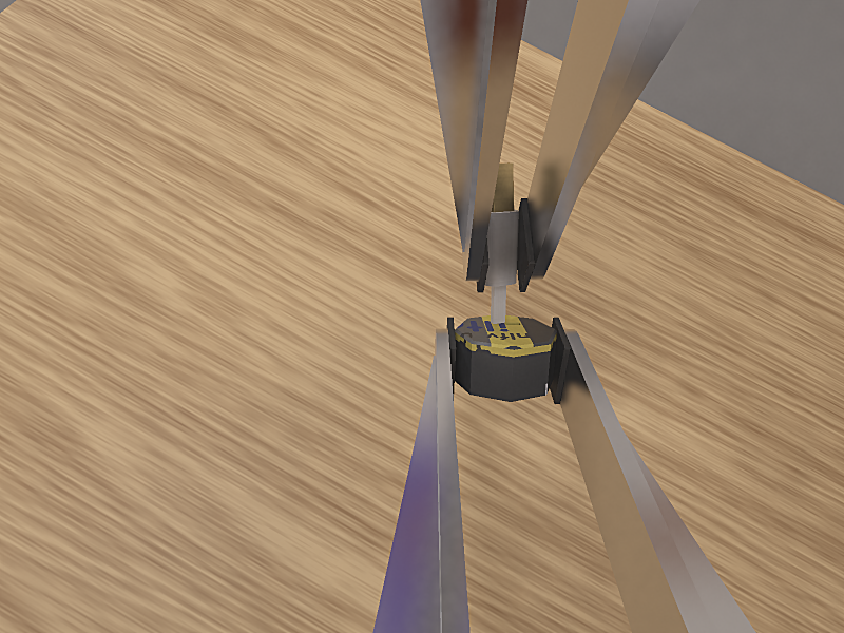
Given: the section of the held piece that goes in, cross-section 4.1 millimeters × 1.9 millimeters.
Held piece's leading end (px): (497, 322)
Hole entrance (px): (512, 323)
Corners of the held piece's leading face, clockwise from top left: (490, 322), (502, 320), (505, 322), (493, 324)
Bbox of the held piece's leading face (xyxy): [490, 320, 505, 324]
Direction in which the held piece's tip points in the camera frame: [0.02, 0.95, 0.31]
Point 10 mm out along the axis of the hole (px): (514, 292)
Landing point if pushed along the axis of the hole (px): (497, 324)
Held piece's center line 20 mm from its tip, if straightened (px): (501, 257)
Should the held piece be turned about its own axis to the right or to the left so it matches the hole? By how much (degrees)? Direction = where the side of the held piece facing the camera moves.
Can't tell exactly from this view: probably between 25.0 deg left and 12.0 deg right. A closer look or another angle would help.
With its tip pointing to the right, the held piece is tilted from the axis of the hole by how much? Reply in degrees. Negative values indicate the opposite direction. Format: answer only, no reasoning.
+1.2
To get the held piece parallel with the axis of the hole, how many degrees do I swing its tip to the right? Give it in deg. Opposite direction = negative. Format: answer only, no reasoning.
-1.2
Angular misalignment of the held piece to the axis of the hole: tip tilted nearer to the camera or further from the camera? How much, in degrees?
1.0 deg further
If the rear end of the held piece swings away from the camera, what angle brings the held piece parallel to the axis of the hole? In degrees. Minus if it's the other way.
+1.0
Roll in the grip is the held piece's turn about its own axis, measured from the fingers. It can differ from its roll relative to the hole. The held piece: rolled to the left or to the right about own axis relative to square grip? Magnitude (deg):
Hard to tell from this view: probably between 0.0 deg and 36.0 deg right. A closer look or another angle would help.
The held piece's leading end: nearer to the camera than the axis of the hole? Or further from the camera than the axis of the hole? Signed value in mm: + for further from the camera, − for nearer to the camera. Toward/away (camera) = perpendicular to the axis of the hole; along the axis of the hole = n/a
-1.1
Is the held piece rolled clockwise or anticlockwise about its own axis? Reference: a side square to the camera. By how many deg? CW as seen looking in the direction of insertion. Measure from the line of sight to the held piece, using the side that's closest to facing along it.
Hard to tell from this view: probably between 2.0 deg anticlockwise and 38.0 deg anticlockwise. A closer look or another angle would help.
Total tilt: 1.6 deg
